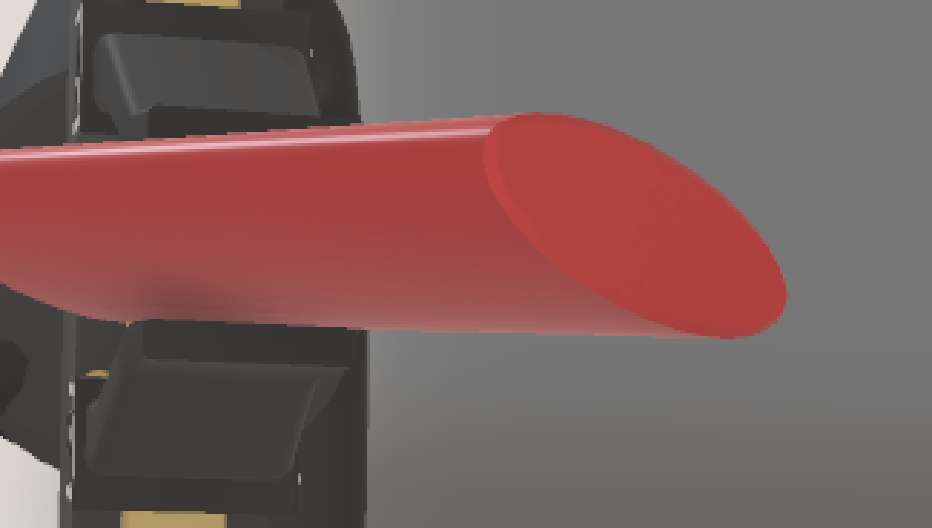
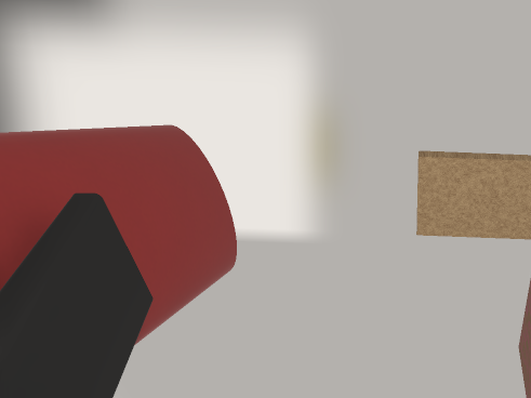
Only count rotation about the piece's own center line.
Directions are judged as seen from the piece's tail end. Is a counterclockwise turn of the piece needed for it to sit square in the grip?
No
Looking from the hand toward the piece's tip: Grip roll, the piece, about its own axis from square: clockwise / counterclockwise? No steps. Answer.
Counterclockwise
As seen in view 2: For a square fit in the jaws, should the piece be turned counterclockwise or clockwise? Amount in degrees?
Clockwise, 17 deg
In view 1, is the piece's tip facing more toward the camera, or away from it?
Toward
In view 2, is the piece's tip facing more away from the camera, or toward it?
Away
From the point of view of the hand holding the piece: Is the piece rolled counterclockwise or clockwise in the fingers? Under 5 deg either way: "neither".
Counterclockwise
